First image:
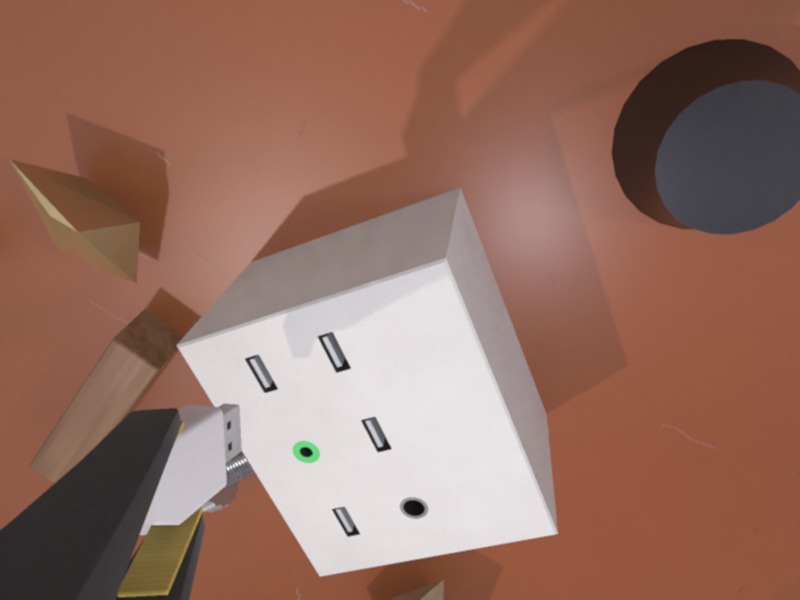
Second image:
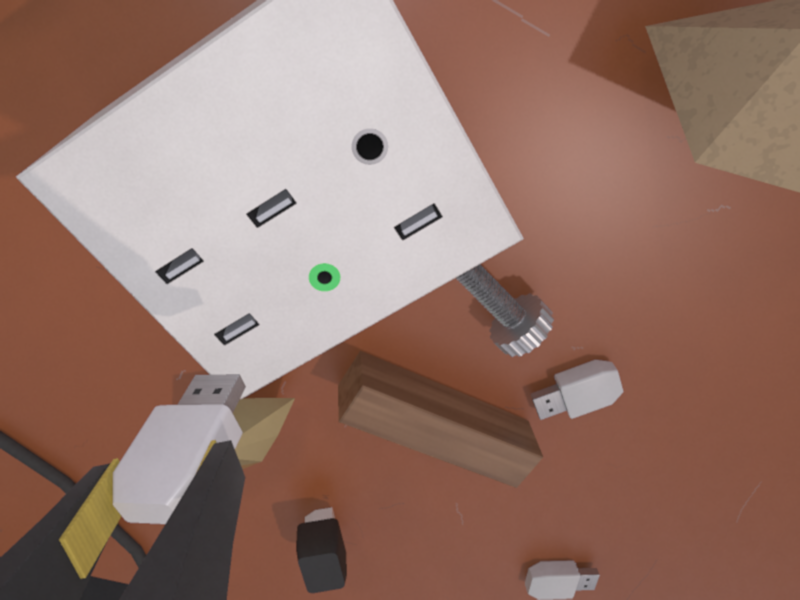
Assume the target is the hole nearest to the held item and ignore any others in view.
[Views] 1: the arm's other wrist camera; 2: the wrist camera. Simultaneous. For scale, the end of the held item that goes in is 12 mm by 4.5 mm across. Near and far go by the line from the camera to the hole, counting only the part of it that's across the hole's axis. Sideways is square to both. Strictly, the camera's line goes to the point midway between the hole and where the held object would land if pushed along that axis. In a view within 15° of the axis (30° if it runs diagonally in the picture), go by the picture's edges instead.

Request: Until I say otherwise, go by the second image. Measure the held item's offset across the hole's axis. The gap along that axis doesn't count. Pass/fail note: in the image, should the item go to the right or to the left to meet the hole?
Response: To the right
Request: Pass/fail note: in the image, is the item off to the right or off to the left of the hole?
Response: Off to the left
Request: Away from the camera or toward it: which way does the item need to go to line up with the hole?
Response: away
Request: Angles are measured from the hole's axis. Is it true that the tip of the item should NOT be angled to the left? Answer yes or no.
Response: no
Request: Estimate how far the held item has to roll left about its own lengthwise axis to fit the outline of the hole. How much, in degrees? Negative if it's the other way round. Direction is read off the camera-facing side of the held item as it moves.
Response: 18.6
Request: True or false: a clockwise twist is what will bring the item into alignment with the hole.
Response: False
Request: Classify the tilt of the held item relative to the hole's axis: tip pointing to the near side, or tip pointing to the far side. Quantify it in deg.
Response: 13.7° to the near side
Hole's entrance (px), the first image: [261, 374]
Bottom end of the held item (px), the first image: [232, 427]
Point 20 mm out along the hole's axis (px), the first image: [234, 417]
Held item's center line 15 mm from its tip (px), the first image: [199, 450]
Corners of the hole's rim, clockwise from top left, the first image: [244, 358], [258, 354], [278, 389], [264, 393]
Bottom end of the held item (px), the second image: [220, 380]
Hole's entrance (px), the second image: [236, 329]
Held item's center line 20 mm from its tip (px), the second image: [183, 447]
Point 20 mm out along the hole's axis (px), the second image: [226, 373]
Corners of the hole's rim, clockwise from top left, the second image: [213, 334], [249, 312], [260, 324], [224, 346]
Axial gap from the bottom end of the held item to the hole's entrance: 24.2 mm
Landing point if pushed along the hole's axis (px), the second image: [233, 326]
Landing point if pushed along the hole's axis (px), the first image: [265, 373]
